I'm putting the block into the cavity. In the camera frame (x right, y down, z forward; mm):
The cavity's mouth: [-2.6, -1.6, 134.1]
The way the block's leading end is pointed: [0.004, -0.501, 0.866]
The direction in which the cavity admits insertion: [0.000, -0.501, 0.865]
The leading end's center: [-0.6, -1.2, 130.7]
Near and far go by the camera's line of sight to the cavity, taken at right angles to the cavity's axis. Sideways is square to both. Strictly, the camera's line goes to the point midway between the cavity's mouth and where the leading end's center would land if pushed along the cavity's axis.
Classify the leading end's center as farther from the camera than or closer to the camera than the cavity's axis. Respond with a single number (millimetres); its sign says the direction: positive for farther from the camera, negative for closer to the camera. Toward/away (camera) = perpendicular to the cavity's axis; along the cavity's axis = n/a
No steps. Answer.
-1.4
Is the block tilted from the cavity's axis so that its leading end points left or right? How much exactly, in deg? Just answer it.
0 deg
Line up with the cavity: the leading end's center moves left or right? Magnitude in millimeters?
Left, 2.0 mm
